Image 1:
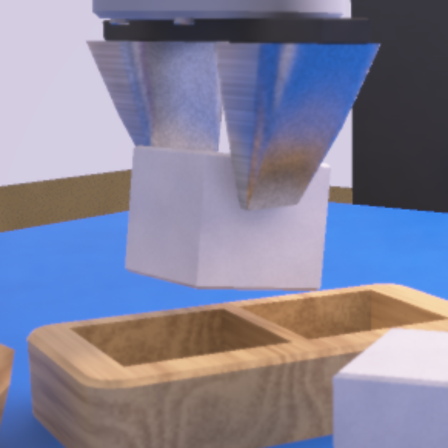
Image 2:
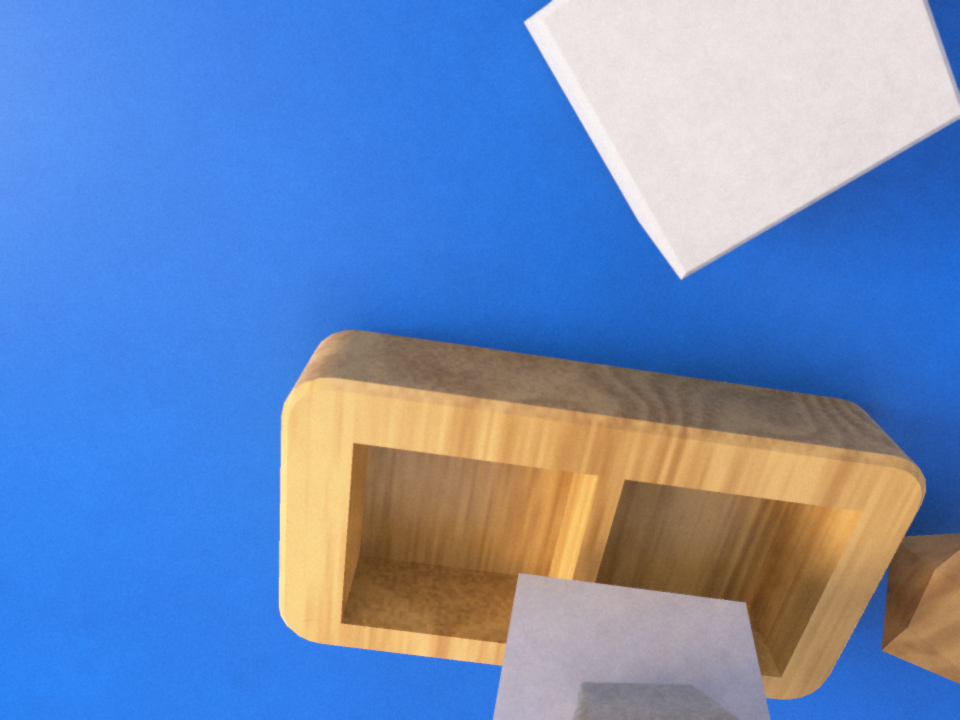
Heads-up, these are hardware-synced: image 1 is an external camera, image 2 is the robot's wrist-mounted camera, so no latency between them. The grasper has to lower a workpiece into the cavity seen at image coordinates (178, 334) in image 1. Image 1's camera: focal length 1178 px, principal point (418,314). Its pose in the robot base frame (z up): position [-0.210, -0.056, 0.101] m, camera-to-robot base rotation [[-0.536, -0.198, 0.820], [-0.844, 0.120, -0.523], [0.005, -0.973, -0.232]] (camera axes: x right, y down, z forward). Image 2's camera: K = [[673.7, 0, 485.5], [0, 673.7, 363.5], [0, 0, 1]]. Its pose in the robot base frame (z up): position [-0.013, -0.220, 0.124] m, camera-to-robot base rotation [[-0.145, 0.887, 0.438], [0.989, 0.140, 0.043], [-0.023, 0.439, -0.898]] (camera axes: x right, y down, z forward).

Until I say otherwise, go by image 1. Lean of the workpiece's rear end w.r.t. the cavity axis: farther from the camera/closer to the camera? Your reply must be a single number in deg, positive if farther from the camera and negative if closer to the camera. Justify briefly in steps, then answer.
If it were straight, the workpiece would be seen about 78° from end-on
It's seen about 84° from end-on
Its rear end leans 84 - 78 = 6° farther from the camera, so its leading end points closer to the camera
Final answer: 6
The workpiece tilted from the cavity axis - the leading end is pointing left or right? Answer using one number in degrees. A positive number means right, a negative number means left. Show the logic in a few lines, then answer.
Leading end at (221,281)
30 mm back along its center line: (230,173)
If it were straight, that would be at (218,173)
The difference has a component of 12.5 px right
At about 3.7 px/mm, that's 12.5 / 3.7 = 3.4 mm
Its rear end leans asin(3.4 / 30) = 7° that way, so its leading end points left
Final answer: -7
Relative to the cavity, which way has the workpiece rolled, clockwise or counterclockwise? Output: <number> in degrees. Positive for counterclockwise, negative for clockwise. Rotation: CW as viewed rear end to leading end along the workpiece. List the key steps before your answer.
Across its leading end, its midline runs from (161,280) to (277,282)
Matched to the cavity, that would run from (157,278) to (282,283)
So it's rolled about 8° counterclockwise
Final answer: 8
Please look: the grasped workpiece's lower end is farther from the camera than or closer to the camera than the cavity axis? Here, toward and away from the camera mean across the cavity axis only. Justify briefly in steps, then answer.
Image 1: leading end at (221,281), cavity at (178,334)
Image 2: leading end at (618,658), cavity at (709,586)
Let g be the gap along the axis, d the offset away from image 1's camera, and s the offset to the right in image 1
s ≈ 12.2 mm
In image 1 it looks 14.3 mm out along the axis: 0.97 g + 0.24 d = 14.3
In image 2 it looks -20.5 mm across the axis (right is positive): -0.8 d - 0.6 s = -20.5
Solving: g = 10.7 mm, d = 16.5 mm
Final answer: farther
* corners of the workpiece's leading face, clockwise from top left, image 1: (129,271), (242,274), (315,291), (197,289)
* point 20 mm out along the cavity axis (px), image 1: (175,260)
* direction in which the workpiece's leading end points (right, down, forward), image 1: [-0.10, 0.99, 0.11]
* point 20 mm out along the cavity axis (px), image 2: (741,672)
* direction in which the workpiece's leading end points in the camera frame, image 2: [0.17, -0.46, 0.87]
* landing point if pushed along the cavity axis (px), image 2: (610,615)
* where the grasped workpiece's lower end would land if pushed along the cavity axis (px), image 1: (223,318)
